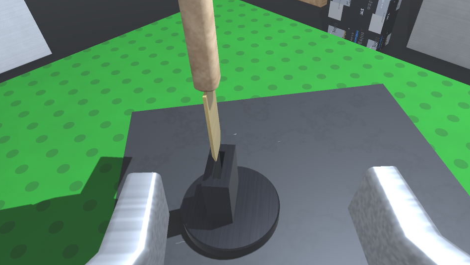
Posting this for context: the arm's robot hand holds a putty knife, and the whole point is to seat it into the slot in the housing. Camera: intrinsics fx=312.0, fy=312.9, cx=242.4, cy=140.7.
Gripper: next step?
It's lined up and straight, so push it straight in.

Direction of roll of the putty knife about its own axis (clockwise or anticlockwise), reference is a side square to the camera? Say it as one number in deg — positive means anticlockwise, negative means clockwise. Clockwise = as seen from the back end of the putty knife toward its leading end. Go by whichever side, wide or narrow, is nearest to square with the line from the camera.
-15

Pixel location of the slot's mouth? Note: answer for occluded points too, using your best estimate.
(219, 164)

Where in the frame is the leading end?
(217, 152)

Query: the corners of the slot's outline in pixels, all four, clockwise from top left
(219, 150), (224, 151), (219, 178), (213, 178)

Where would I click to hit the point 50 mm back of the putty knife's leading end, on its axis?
(208, 86)

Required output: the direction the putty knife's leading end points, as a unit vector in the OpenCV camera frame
[0.04, 0.70, 0.71]

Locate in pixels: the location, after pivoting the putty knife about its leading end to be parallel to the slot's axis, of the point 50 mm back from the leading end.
(208, 86)
